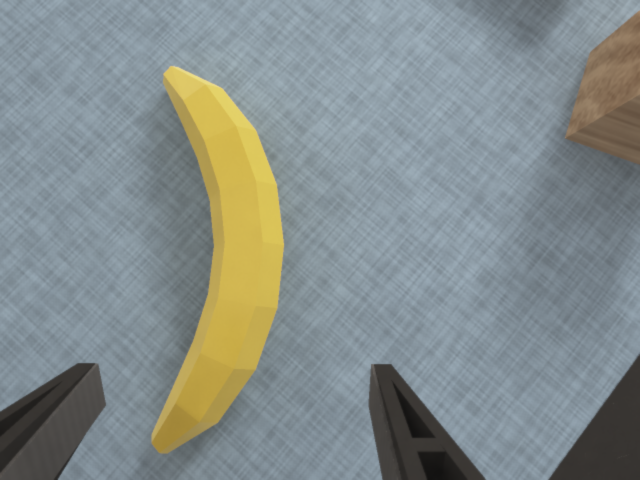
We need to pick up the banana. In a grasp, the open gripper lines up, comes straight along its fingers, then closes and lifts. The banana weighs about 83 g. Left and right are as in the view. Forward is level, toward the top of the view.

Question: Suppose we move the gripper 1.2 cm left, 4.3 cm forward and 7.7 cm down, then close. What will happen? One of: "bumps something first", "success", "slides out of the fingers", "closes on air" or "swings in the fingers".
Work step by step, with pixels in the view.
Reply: Open fingertips: (172, 242) and (315, 244)
Their height above the table: 1.1 cm
Way in: clear.
The fingers overlap it by 2.0 cm from their tips.
Width at the pads: 3.1 cm
Once gripped, the pads press on it head-on.
Weight: about 83 g
Center of mass: (227, 246)
The pads can hold that.
Answer: success
